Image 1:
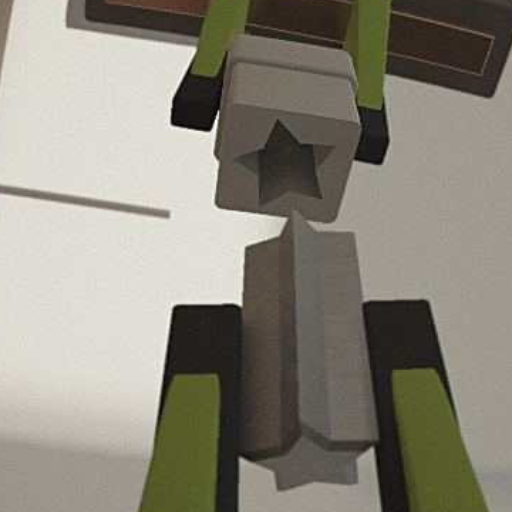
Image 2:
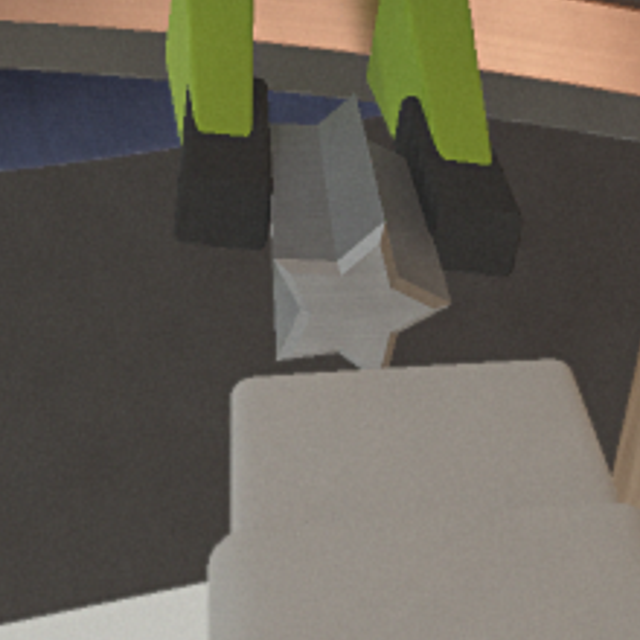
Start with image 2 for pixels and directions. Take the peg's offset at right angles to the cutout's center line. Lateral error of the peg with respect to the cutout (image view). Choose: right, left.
Left
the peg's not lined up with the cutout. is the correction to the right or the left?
to the right
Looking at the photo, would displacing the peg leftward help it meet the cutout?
No
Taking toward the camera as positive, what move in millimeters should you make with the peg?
-2.1 mm
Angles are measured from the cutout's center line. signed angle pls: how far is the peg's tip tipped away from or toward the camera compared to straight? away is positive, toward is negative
-2°
